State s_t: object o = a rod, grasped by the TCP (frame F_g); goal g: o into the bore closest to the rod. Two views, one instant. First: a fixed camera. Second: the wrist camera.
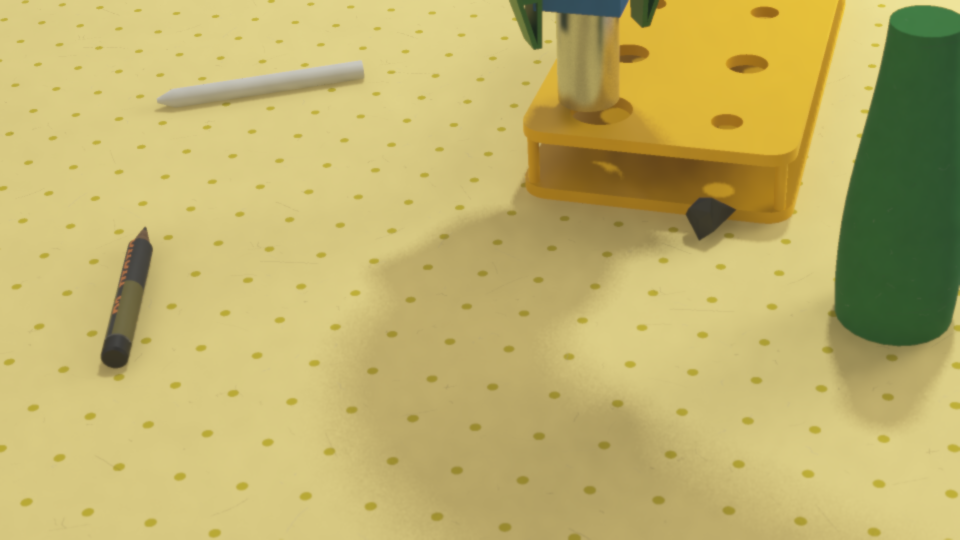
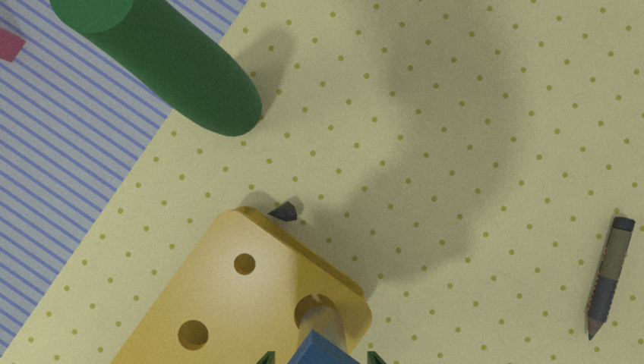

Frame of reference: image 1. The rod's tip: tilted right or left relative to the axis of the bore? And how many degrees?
0°

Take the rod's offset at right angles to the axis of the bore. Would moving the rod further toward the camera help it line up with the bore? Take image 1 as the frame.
Yes

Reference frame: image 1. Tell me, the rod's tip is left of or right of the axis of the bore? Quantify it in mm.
Left, 5 mm

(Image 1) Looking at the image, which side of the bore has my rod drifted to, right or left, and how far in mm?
Left, 5 mm

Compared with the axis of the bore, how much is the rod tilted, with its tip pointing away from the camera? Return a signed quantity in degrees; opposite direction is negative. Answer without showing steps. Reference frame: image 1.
0

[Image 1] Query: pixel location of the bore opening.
x=601, y=109

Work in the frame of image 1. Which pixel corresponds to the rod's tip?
x=588, y=96

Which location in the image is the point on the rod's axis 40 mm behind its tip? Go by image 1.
x=587, y=12

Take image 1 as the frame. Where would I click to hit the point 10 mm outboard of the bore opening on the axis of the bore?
x=601, y=88

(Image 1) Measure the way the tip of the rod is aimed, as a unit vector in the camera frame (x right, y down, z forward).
[0.05, 0.82, 0.57]

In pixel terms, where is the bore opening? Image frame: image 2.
x=315, y=315

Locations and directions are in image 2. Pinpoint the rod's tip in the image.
x=321, y=327

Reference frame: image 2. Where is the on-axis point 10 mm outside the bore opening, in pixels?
x=315, y=324

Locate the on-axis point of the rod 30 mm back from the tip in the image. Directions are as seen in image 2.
x=321, y=360

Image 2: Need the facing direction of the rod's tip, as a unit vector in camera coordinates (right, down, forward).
[0.00, 0.00, 1.00]

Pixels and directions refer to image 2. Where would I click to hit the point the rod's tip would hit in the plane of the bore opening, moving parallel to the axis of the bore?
x=321, y=323

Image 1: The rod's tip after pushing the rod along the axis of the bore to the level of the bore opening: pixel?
x=588, y=106

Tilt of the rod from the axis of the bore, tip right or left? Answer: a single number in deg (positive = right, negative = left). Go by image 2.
0

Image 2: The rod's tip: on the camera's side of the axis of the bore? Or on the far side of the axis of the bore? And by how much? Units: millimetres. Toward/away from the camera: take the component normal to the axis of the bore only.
Far side, 5 mm

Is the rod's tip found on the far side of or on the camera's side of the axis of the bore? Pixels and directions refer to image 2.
Far side
